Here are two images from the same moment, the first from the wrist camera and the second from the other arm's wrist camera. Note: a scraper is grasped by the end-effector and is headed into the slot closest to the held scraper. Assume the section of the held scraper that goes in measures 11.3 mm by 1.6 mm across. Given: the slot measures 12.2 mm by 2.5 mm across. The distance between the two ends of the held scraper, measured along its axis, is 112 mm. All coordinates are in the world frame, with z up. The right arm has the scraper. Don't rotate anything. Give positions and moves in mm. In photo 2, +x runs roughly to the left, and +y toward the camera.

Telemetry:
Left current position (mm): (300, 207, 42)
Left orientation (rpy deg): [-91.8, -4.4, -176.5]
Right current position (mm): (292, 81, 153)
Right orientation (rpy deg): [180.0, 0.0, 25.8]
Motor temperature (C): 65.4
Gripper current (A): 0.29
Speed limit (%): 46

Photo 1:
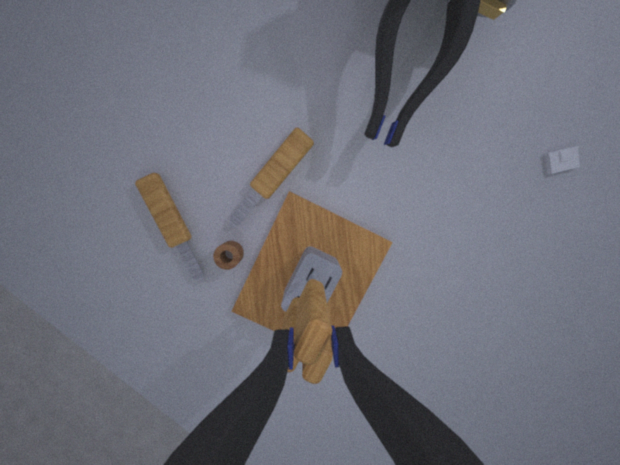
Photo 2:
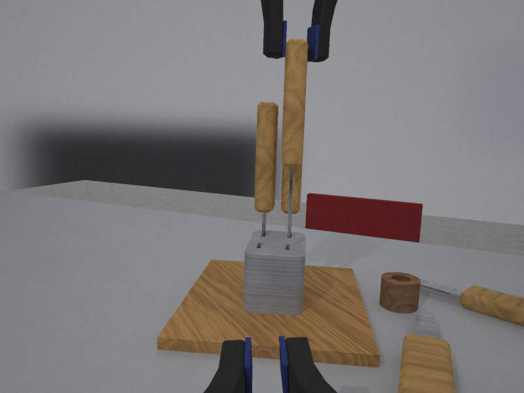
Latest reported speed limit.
46%
